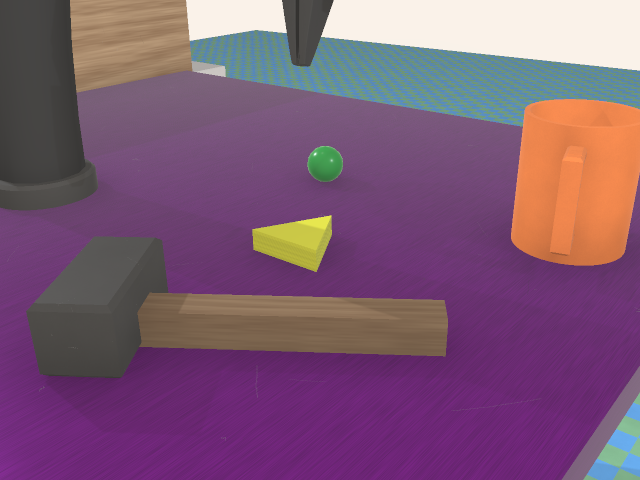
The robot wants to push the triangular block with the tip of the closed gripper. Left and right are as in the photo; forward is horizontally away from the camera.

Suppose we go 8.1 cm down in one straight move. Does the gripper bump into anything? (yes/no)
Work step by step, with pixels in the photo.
Path of the gripper's tip: (300, 65) to (303, 185)
Height above the table: 13.0 cm to 4.9 cm
Nothing is in the way.
Answer: no
